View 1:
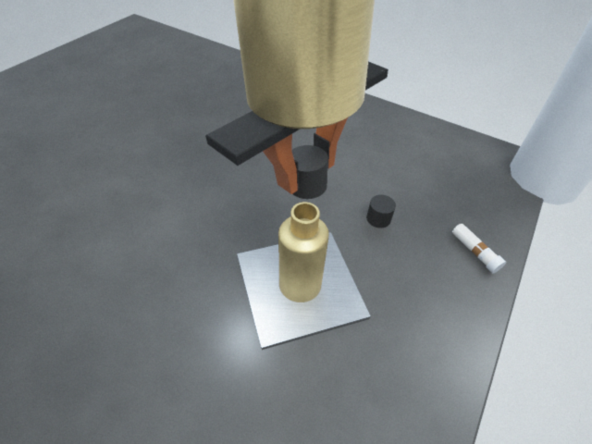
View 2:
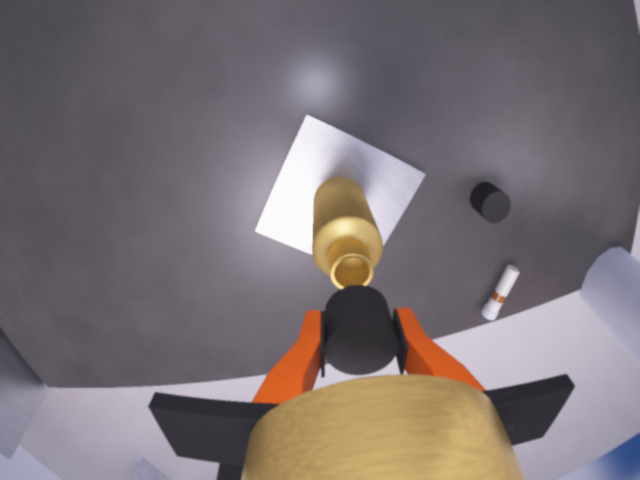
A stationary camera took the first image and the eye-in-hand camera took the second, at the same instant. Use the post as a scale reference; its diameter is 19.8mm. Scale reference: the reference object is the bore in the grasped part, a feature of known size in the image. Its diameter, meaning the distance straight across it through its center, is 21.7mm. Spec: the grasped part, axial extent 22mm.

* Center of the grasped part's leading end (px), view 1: (307, 185)
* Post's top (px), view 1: (305, 212)
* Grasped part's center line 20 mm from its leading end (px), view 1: (307, 160)
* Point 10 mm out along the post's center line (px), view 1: (306, 202)
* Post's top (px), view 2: (351, 273)
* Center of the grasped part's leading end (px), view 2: (356, 311)
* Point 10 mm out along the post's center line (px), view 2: (354, 286)
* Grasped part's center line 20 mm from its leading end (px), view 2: (361, 345)
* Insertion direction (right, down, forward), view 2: [-0.01, -0.45, 0.89]
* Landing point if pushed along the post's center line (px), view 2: (350, 275)
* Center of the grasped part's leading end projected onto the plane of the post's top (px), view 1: (305, 213)
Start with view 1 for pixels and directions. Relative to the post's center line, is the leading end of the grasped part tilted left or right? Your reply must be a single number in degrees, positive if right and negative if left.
3.7
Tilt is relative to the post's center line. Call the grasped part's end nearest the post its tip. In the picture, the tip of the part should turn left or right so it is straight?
left
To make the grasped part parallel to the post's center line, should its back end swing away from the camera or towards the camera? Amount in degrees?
Towards, 1.5°
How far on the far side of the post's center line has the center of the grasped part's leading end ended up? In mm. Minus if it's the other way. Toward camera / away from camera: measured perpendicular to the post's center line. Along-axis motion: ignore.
-0.9
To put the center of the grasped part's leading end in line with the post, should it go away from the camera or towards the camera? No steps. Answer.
Away
